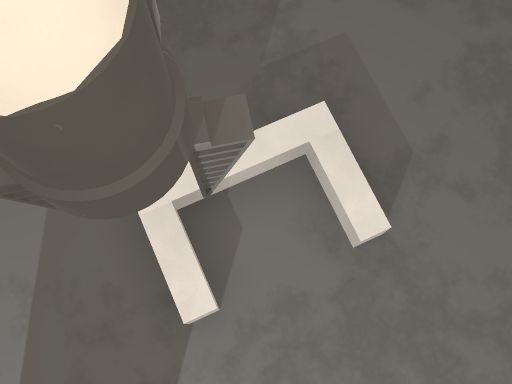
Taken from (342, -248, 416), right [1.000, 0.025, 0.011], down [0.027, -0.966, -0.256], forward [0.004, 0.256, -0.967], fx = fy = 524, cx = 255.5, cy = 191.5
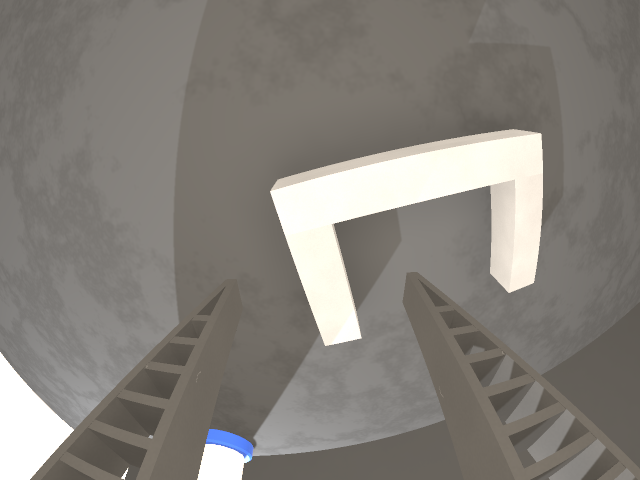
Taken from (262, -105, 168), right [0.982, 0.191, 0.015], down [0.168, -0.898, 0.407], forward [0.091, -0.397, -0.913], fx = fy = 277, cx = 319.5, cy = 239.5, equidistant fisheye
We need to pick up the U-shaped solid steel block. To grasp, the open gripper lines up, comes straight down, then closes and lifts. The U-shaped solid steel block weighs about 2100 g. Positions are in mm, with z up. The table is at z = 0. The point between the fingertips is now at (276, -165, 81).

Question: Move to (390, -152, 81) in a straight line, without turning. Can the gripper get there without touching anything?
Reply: Yes.
